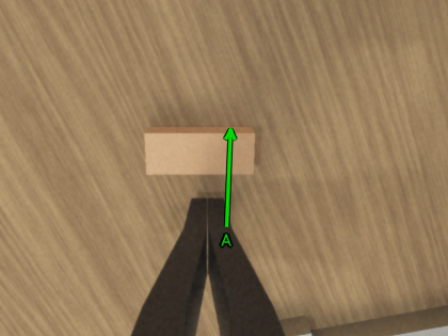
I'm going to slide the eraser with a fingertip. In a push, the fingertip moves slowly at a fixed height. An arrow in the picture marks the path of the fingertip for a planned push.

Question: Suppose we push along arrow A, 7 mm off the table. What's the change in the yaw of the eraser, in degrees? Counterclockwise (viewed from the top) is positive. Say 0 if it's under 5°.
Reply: 55
